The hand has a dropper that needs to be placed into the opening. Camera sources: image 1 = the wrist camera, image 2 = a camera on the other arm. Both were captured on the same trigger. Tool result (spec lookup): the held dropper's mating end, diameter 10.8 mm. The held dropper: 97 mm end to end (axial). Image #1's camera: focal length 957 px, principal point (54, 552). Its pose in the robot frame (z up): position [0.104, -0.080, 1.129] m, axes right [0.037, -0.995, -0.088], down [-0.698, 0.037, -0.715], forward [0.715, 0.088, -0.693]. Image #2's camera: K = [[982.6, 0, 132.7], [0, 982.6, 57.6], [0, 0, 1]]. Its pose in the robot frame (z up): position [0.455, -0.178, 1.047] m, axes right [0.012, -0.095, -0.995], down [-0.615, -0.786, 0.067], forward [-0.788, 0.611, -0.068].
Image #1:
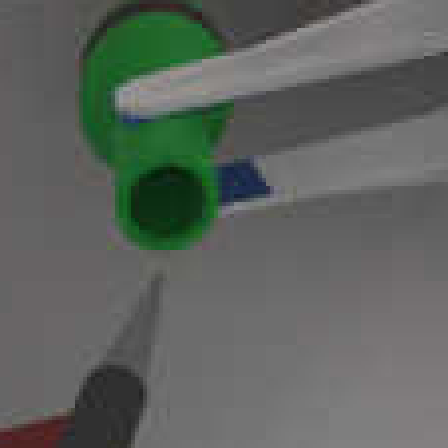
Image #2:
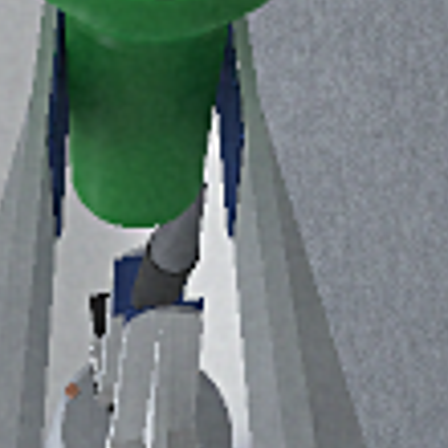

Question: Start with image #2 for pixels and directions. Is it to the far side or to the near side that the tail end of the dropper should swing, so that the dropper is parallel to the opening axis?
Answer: near side
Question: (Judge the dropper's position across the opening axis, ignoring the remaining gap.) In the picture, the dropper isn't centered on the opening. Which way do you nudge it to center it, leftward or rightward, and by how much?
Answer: Leftward, 11.7 mm
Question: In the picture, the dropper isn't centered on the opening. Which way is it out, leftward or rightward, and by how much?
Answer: Rightward, 11.7 mm
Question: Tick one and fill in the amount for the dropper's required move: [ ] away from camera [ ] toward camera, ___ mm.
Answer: Toward camera, 4.9 mm
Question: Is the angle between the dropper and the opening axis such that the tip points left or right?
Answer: right
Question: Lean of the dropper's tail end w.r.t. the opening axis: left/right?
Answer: left
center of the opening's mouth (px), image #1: (167, 203)
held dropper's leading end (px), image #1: (159, 278)
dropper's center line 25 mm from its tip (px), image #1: (137, 334)
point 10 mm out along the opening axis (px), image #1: (169, 223)
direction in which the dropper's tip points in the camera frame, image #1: [0.26, -0.66, 0.71]
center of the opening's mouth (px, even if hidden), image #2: (136, 170)
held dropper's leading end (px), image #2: (201, 184)
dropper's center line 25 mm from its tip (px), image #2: (185, 222)
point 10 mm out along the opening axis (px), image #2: (134, 199)
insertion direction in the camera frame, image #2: [0.03, -0.62, -0.79]
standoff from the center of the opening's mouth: 9.9 mm
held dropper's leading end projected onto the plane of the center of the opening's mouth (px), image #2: (206, 155)
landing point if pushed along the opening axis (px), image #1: (157, 257)
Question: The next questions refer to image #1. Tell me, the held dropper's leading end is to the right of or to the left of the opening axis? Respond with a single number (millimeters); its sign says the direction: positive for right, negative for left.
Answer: -3.2
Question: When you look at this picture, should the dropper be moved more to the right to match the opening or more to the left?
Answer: right
